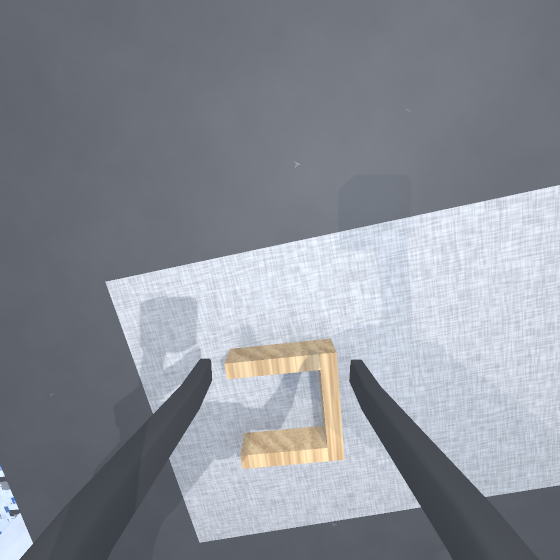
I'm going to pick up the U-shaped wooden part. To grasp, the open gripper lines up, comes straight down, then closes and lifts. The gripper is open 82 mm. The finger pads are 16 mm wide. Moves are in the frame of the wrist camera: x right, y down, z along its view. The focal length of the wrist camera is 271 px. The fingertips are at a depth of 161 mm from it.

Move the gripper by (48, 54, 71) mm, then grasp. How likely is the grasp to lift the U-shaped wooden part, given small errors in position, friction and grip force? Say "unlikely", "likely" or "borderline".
borderline

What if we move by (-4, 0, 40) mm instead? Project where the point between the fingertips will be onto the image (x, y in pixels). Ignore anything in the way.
(275, 352)

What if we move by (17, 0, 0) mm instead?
(309, 370)

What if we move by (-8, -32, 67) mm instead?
(270, 306)

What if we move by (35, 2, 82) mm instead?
(319, 342)

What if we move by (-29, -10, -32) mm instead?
(220, 372)

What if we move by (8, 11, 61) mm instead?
(290, 359)

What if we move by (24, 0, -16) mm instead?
(326, 380)
